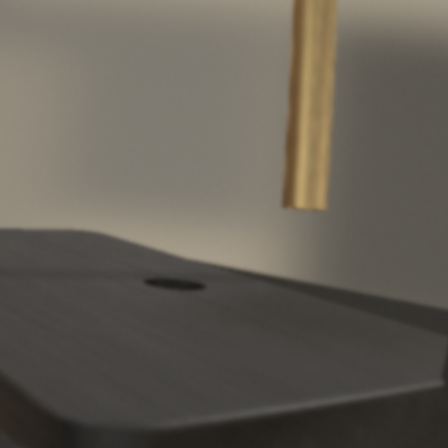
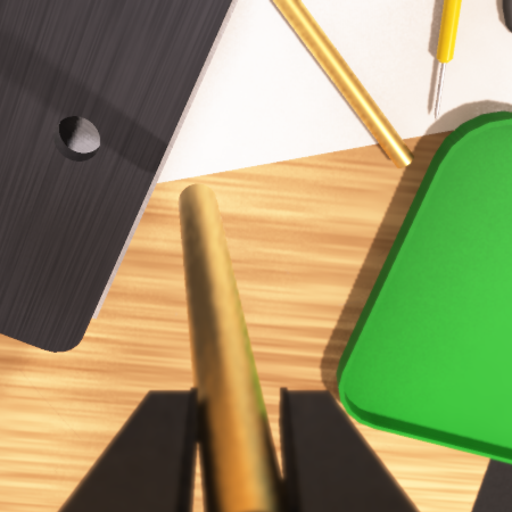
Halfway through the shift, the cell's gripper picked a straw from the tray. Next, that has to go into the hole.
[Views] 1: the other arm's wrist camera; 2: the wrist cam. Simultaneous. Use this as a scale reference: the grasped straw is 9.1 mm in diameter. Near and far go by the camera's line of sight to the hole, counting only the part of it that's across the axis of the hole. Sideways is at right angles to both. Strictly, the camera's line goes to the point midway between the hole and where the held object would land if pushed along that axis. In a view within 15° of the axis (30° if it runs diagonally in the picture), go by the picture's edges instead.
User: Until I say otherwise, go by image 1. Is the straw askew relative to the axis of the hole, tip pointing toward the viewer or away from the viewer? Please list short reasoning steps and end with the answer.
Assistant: If it were straight, the straw would be seen about 86° from end-on
It's seen about 93° from end-on
Its back end leans 93 - 86 = 7° away from the viewer, so its tip points toward the viewer
Answer: toward
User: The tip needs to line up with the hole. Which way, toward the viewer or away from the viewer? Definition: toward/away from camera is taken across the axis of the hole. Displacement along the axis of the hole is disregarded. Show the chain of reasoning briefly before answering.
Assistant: Image 1: tip at x=304, y=209, hole at x=174, y=284
Image 2: tip at x=197, y=202, hole at x=76, y=139
Let g be the gap along the axis, d the offset away from image 1's camera, and s the offset to the right in image 1
s ≈ 22.6 mm
In image 1 it looks 17.0 mm out along the axis: 0.98 g + 0.17 d - 0.01 s = 17.0
In image 2 it looks -2.2 mm out along the axis: 0.36 g - 0.81 d + 0.46 s = -2.2
Solving: g = 13.8 mm, d = 21.7 mm
Answer: toward
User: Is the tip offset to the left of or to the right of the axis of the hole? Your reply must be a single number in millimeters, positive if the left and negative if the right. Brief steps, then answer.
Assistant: Tip at x=304, y=209, hole at x=174, y=284
Gap along the axis ≈ 13.7 mm
Pushed straight in, it lands at x=297, y=277
Its miss has a component of 120.5 px to the right
Scale that way ≈ 5.34 px/mm
Offset = 120.5 / 5.34 = 22.6 mm
Answer: -22.6
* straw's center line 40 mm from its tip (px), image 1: x=314, y=12
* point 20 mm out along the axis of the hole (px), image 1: x=185, y=170
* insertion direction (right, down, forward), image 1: [-0.09, 0.99, 0.13]
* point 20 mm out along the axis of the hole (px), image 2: x=60, y=168
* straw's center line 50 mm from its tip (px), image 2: x=211, y=291
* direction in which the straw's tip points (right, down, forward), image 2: [-0.10, -0.43, 0.90]
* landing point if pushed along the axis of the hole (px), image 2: x=200, y=181
